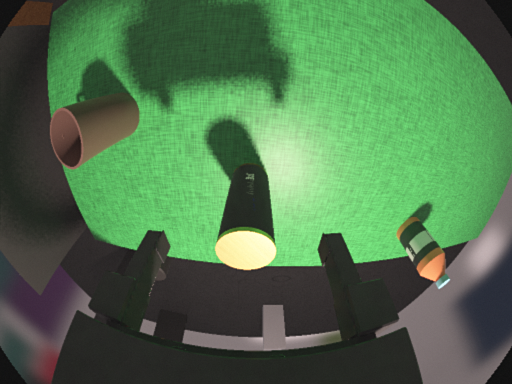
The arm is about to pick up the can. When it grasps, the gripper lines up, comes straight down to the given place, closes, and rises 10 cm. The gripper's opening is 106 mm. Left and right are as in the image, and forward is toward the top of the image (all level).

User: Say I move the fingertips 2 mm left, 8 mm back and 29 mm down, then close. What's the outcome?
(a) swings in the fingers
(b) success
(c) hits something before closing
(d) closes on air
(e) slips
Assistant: e
